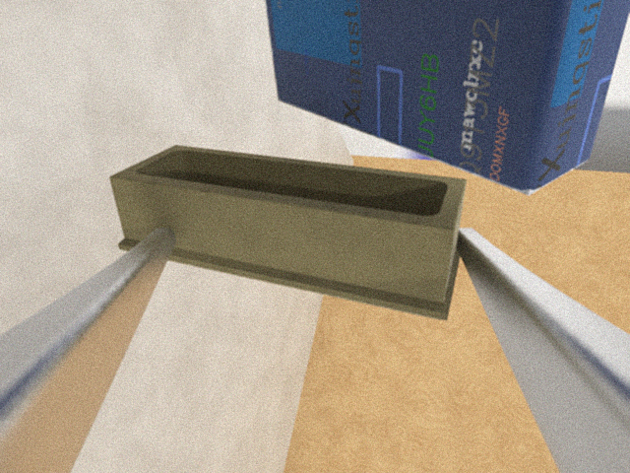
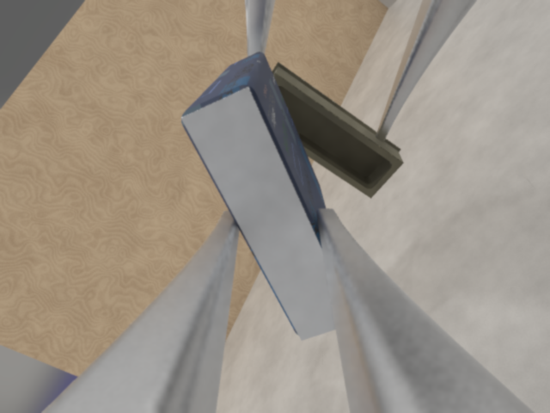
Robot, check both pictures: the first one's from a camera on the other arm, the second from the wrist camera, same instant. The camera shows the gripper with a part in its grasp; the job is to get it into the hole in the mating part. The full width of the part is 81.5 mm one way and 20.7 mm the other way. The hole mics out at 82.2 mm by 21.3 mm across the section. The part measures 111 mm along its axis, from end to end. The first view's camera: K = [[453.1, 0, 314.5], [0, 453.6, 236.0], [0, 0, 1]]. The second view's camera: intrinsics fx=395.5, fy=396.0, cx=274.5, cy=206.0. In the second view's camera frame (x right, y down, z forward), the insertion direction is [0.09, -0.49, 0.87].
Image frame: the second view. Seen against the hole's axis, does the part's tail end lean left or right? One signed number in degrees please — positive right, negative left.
4.9
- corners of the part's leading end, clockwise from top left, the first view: (278, 100), (328, 85), (589, 161), (531, 196)
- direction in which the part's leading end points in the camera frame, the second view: [0.00, -0.43, 0.90]
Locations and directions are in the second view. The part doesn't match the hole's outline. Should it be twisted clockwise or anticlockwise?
anticlockwise
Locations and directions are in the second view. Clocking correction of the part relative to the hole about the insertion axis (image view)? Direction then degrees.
CCW 32.8 deg
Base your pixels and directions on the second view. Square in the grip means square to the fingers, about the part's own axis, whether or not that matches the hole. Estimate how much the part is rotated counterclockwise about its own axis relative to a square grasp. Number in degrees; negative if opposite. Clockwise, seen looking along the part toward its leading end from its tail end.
22.5
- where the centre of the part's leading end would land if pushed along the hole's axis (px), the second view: (278, 123)
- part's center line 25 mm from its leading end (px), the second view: (276, 145)
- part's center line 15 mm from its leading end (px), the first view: (401, 59)
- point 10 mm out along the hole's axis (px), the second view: (327, 146)
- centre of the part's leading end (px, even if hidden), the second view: (276, 132)
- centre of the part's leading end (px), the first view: (400, 124)
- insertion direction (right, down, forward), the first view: [0.01, 0.87, 0.49]
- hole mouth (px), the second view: (326, 140)
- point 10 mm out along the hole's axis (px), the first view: (282, 139)
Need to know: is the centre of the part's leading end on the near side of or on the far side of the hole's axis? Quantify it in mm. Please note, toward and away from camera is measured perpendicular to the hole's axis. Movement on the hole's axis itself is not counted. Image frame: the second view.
8 mm to the near side
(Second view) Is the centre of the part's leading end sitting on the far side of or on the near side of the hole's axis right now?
near side
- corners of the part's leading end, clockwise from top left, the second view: (227, 67), (261, 51), (319, 188), (289, 200)
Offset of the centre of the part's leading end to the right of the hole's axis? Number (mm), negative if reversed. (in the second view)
-28
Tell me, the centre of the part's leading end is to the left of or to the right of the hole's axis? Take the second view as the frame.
left
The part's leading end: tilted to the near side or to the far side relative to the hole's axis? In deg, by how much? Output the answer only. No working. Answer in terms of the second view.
4.4° to the far side
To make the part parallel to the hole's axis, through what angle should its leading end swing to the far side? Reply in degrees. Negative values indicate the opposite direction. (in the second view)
-4.4
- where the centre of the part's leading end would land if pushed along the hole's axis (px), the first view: (396, 179)
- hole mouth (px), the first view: (284, 177)
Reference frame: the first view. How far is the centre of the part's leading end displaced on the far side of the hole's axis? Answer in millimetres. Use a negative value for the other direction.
-1
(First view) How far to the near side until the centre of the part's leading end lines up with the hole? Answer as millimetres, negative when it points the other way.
-1
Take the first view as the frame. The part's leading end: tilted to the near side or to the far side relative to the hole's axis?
far side
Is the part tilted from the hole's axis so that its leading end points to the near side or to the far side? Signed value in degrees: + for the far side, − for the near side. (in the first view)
5.3
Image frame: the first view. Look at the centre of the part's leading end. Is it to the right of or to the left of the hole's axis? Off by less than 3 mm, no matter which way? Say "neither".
right
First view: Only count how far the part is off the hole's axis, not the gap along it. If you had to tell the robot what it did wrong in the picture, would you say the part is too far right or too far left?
I'd say it's too far right.
